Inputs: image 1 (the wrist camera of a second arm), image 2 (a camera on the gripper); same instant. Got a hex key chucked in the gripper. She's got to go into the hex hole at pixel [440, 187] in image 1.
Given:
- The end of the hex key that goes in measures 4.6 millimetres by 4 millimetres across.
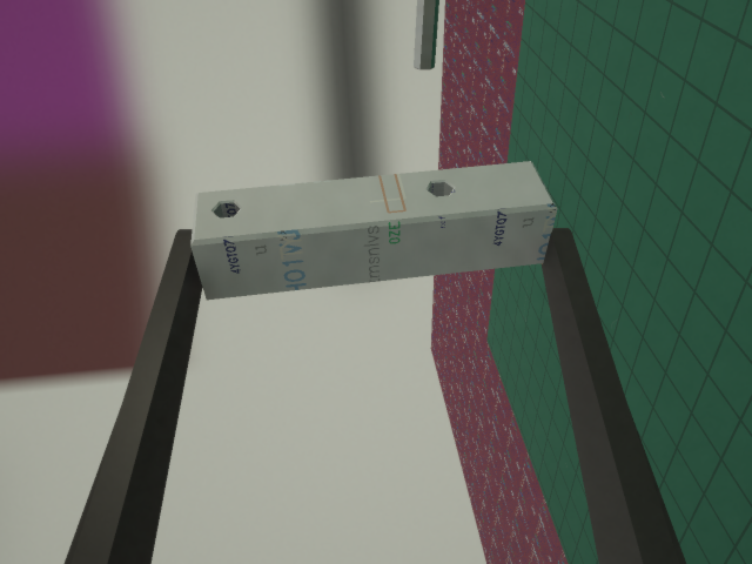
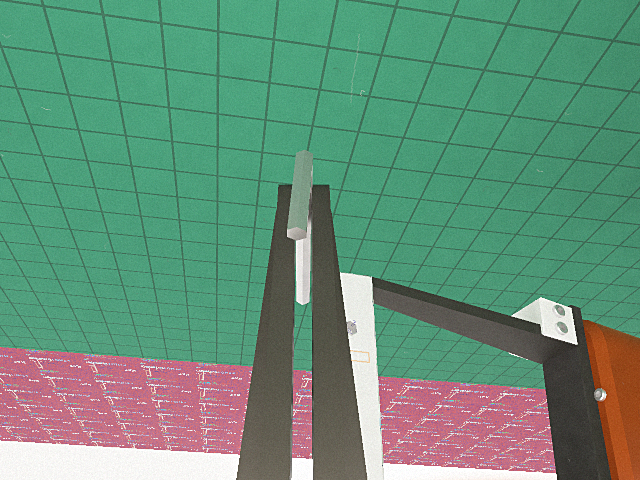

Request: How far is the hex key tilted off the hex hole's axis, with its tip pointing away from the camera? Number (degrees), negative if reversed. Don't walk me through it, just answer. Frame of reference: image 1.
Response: -15.2
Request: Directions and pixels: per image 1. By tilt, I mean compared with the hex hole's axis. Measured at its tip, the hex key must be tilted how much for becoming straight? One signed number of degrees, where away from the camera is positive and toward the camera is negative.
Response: +15.2°
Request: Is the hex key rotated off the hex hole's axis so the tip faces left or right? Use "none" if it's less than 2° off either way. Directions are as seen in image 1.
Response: none
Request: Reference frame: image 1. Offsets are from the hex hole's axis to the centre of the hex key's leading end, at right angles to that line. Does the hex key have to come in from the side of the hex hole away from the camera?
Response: Yes
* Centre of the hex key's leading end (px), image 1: (424, 68)
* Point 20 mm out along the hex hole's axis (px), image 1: (446, 101)
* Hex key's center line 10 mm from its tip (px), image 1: (427, 18)
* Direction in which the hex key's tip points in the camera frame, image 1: [-0.03, 0.87, 0.50]
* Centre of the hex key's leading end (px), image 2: (303, 299)
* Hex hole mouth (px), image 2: (350, 327)
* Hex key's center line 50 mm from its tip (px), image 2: (303, 189)
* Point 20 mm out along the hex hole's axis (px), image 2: (371, 301)
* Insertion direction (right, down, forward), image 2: [-0.28, 0.54, 0.80]
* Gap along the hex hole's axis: 15.9 mm
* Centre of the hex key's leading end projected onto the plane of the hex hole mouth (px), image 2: (291, 320)
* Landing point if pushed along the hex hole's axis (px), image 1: (421, 132)
